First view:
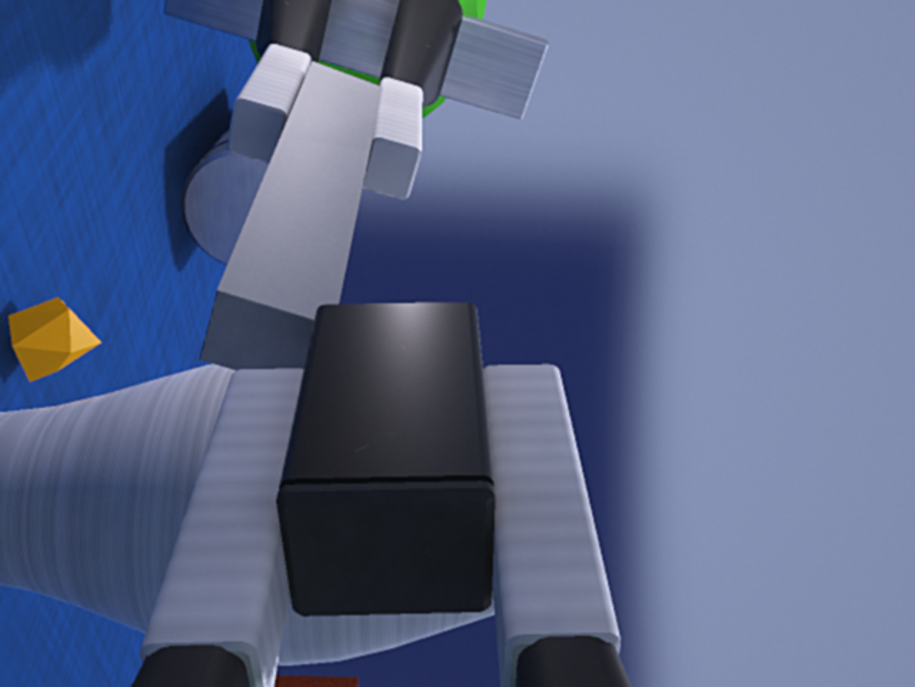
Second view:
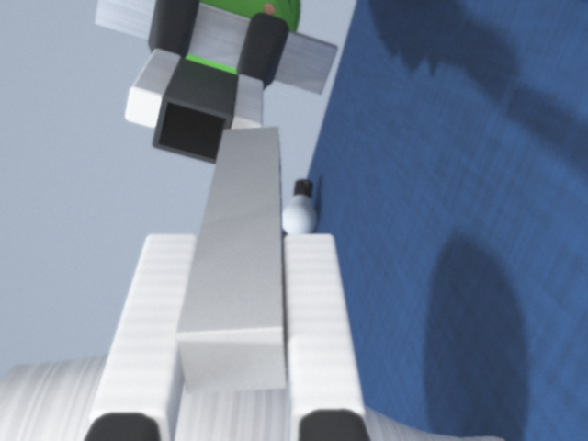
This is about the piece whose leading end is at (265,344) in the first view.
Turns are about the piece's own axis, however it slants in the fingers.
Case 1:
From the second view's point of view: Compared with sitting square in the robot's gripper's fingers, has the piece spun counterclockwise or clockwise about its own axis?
counterclockwise

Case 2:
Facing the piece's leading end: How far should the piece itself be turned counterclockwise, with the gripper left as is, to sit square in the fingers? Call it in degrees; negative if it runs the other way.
4

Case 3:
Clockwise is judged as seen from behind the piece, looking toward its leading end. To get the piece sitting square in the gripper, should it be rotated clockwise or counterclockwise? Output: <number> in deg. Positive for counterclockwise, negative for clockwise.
-4

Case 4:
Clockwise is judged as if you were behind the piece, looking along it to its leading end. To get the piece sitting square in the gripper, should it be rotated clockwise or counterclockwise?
clockwise
